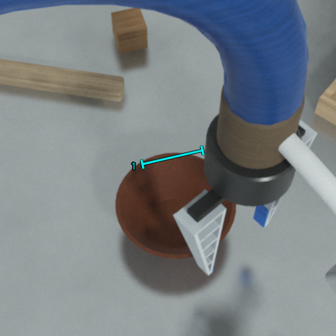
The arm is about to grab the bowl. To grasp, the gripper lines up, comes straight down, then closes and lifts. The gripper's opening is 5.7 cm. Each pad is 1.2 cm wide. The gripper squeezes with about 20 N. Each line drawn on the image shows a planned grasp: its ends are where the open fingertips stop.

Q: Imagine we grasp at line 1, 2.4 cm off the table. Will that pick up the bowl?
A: No
